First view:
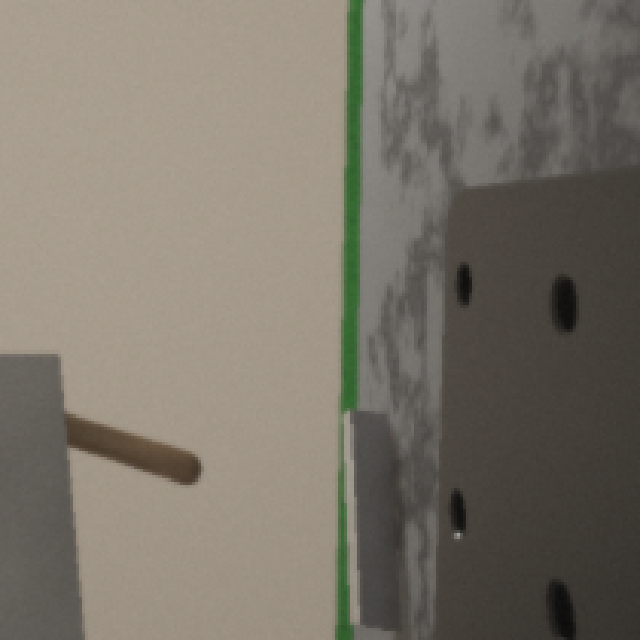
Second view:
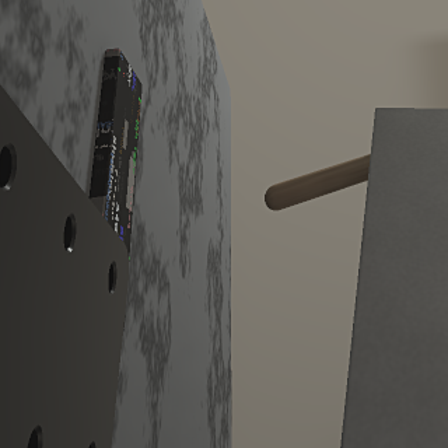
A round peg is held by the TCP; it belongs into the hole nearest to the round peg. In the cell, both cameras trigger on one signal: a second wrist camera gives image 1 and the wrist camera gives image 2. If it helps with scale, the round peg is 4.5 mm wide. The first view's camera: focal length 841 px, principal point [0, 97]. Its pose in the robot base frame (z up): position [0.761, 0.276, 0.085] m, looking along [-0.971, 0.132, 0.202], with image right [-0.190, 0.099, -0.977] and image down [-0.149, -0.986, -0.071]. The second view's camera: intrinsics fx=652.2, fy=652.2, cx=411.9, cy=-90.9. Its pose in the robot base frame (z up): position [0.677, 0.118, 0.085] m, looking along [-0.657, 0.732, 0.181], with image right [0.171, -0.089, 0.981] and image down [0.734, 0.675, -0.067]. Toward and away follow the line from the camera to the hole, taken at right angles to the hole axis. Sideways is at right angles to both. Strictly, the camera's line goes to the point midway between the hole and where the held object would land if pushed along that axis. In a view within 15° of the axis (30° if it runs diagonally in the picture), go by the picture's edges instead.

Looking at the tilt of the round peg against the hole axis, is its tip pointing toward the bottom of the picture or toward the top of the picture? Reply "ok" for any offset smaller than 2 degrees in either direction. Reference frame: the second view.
Down
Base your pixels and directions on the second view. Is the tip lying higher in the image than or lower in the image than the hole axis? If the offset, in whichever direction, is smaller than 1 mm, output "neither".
neither
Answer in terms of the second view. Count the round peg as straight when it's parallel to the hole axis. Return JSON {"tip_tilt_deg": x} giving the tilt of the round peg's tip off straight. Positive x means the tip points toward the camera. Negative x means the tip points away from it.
{"tip_tilt_deg": 10}
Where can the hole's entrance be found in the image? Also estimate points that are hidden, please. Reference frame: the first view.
[457, 513]
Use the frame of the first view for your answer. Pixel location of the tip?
[201, 472]
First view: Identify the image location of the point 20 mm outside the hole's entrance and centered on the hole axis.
[298, 488]
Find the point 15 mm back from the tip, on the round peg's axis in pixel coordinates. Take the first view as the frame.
[99, 439]
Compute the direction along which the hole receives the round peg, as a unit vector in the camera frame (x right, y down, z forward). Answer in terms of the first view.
[0.98, 0.07, -0.20]
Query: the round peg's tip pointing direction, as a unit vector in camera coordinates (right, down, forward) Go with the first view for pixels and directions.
[0.90, 0.14, -0.42]
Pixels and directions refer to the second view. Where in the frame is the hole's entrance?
[70, 232]
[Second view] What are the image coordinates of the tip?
[265, 201]
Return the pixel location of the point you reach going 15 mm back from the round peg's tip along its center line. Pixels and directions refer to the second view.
[343, 175]
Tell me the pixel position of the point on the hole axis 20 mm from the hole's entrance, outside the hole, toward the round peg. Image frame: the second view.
[191, 215]
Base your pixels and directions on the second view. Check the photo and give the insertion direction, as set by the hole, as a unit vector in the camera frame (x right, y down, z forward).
[-0.98, 0.07, -0.18]
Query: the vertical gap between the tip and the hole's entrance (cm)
3.29 cm
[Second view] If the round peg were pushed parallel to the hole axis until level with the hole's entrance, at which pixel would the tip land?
[70, 229]
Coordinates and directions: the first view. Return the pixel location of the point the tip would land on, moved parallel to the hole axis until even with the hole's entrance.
[456, 512]
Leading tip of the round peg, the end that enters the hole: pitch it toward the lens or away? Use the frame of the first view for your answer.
Away
